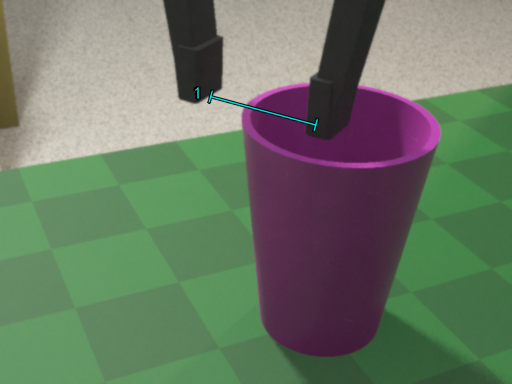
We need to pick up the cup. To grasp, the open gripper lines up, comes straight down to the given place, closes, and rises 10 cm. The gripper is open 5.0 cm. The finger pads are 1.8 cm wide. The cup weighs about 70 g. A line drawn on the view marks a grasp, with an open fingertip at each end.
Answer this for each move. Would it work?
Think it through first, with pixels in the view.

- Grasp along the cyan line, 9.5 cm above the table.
Open fingertips: (210, 96) and (315, 125)
Way in: clear.
The fingers overlap it by 0.5 cm from their tips.
Width at the pads: 0.5 cm
Once gripped, the pads press on it about 5° from head-on.
Weight: about 70 g
Center of mass: (328, 230), 3.7 cm horizontally from the middle of where it's gripped
The pads can hold that.
Answer: Yes.
